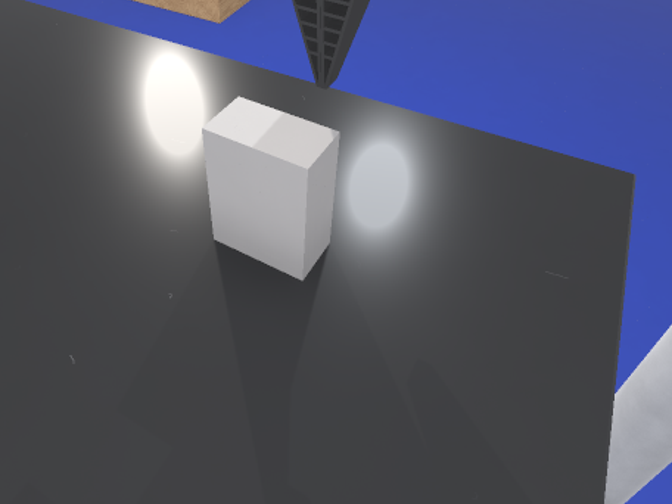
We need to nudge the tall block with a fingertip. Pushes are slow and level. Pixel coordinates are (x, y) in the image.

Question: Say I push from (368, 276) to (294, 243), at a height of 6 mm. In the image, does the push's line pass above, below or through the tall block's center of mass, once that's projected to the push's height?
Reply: Through it

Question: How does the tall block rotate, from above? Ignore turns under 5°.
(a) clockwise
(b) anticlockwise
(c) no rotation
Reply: c
